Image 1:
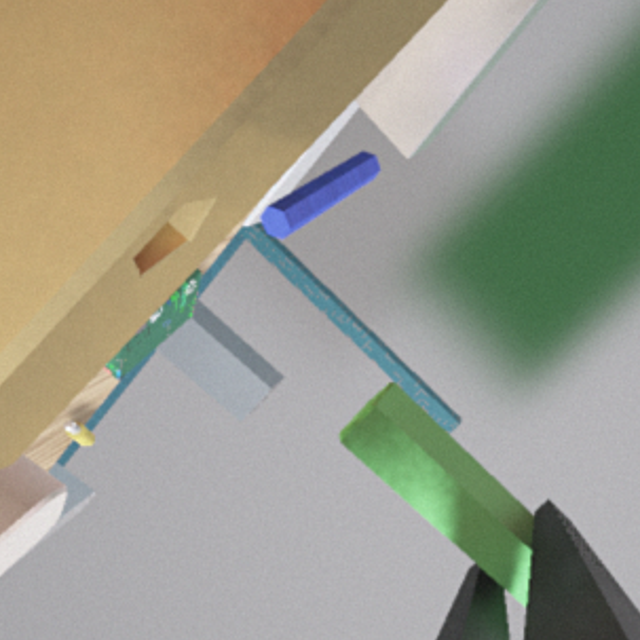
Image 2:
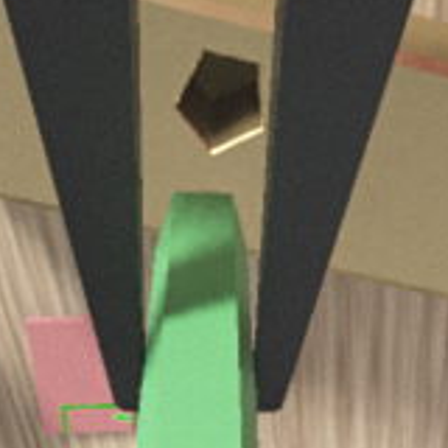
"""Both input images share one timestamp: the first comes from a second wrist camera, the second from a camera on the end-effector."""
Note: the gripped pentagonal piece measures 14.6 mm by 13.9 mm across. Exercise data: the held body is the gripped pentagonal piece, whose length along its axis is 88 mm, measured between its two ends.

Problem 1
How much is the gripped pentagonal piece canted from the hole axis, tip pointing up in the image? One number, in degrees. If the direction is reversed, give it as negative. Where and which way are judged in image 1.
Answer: 0
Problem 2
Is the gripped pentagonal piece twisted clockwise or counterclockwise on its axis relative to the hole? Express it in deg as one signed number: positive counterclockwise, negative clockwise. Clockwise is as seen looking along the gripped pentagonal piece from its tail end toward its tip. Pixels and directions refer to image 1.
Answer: 12
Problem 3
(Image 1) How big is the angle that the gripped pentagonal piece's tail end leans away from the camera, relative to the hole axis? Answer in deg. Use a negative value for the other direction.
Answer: 0
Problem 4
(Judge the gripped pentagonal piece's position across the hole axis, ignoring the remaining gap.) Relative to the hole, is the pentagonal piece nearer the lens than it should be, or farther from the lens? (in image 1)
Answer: Farther
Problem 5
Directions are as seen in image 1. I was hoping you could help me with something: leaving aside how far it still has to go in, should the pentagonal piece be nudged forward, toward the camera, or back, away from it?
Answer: forward
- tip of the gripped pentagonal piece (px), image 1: [361, 411]
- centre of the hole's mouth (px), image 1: [173, 236]
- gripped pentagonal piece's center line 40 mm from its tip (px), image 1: [519, 556]
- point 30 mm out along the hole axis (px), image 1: [333, 384]
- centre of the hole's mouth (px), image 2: [222, 101]
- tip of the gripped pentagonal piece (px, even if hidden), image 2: [202, 232]
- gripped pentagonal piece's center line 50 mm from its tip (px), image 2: [198, 400]
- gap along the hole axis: 36.5 mm
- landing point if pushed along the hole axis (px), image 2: [203, 151]
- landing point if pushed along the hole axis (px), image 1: [184, 248]
